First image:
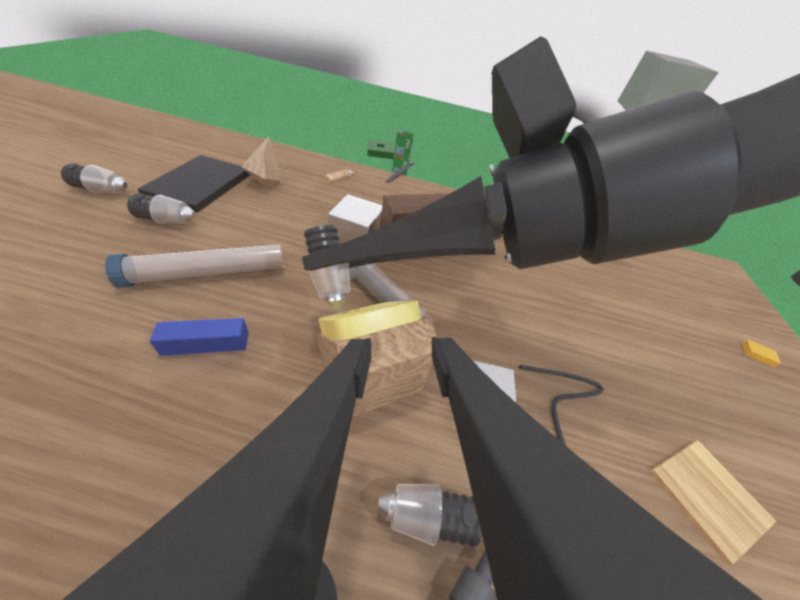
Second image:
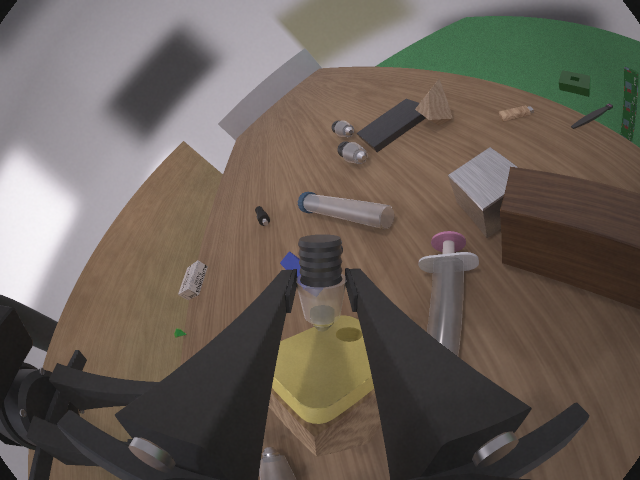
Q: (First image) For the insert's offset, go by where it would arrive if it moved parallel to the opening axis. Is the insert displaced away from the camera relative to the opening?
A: No
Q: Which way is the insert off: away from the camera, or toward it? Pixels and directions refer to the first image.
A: toward
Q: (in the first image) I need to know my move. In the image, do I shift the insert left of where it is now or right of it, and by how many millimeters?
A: Right of it, 6.6 mm
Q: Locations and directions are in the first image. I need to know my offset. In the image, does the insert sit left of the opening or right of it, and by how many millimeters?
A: Left of it, 6.6 mm
